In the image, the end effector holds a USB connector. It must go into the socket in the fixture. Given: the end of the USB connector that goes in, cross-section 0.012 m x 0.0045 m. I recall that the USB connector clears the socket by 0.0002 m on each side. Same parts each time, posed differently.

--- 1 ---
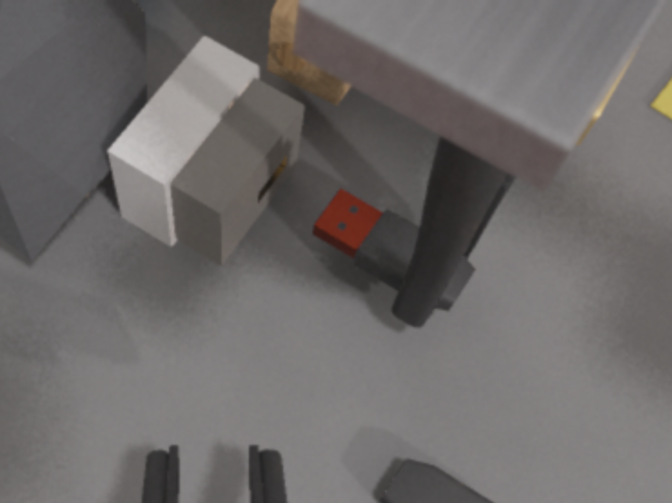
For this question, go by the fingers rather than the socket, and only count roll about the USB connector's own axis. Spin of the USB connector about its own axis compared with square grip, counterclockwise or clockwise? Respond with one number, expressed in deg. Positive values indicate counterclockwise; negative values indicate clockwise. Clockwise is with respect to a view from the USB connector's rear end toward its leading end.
0.0
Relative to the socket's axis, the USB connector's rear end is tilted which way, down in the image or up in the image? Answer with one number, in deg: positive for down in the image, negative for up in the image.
0.0
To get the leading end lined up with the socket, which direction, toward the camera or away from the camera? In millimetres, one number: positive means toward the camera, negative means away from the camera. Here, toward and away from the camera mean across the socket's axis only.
0
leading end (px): [325, 211]

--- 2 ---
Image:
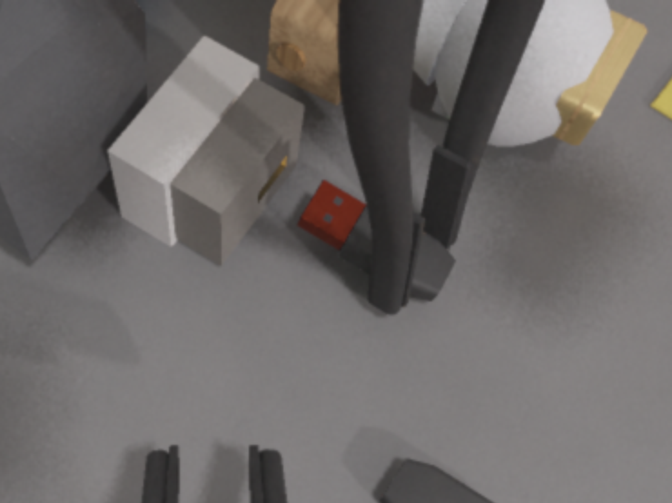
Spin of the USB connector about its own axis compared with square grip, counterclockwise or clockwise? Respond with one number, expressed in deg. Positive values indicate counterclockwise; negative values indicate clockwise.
-1.4
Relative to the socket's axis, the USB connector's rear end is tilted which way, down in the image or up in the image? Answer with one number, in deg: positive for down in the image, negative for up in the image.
0.3
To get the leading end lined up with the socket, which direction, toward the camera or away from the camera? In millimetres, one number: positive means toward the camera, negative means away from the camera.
0
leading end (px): [309, 202]

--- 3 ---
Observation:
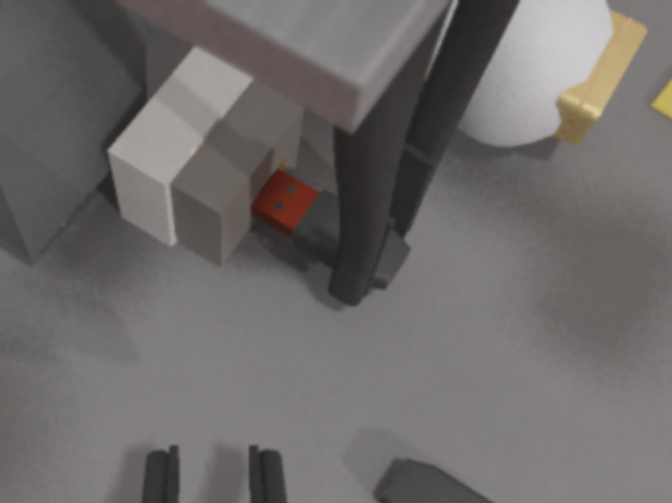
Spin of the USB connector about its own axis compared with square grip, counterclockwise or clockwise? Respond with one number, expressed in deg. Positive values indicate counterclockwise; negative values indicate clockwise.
0.0
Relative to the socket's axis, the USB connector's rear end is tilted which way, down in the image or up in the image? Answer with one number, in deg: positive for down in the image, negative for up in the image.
-0.1
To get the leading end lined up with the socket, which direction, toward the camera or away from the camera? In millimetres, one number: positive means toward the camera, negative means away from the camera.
-2
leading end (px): [264, 191]

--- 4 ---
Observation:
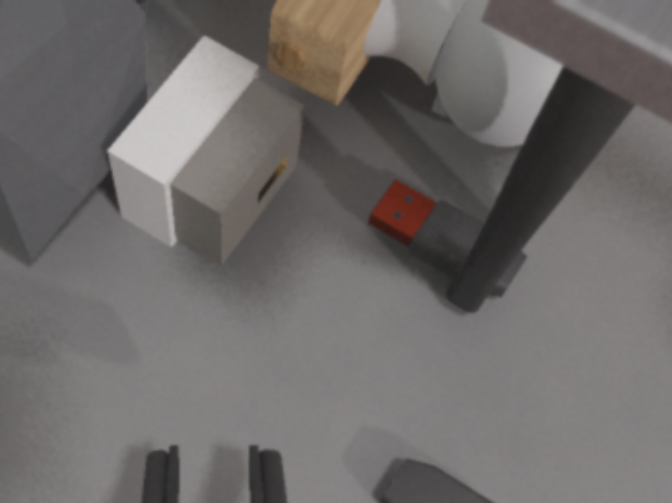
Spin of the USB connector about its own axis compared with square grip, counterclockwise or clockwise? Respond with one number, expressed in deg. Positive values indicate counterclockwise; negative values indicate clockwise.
0.0
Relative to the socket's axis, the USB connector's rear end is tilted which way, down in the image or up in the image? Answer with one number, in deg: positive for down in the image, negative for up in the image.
0.0
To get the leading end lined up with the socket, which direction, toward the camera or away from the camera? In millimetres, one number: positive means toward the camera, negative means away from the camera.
11
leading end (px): [381, 201]

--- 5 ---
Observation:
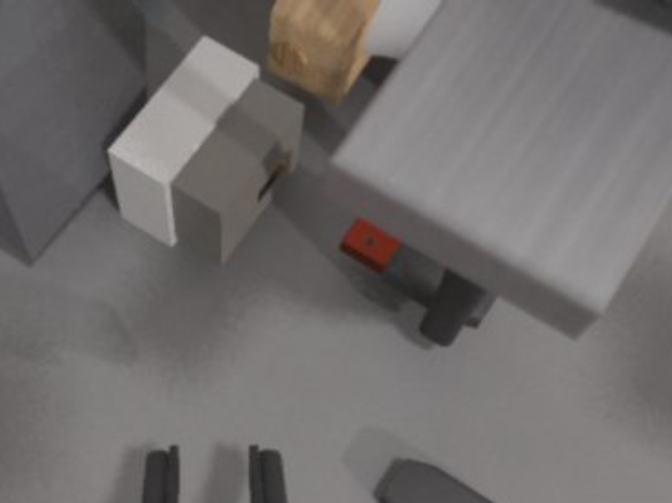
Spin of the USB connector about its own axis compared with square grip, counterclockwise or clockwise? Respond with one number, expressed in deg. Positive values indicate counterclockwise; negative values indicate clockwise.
-3.3
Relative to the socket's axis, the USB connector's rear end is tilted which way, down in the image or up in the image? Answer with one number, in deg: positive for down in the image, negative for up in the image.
0.3
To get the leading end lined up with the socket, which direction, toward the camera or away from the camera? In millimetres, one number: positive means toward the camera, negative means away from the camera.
0
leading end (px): [353, 226]

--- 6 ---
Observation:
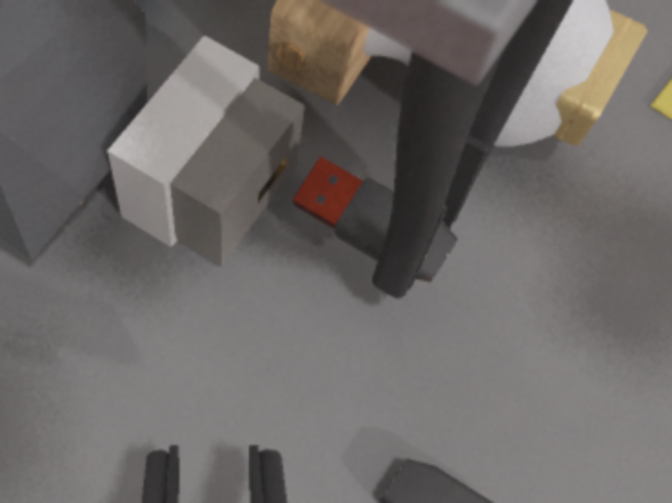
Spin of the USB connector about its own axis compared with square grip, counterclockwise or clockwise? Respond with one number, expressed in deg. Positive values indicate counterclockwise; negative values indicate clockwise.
16.4
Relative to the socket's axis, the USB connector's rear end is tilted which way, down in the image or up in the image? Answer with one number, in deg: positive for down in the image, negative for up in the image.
0.1
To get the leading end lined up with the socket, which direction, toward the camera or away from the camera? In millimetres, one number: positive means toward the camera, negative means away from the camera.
-3
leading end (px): [306, 180]
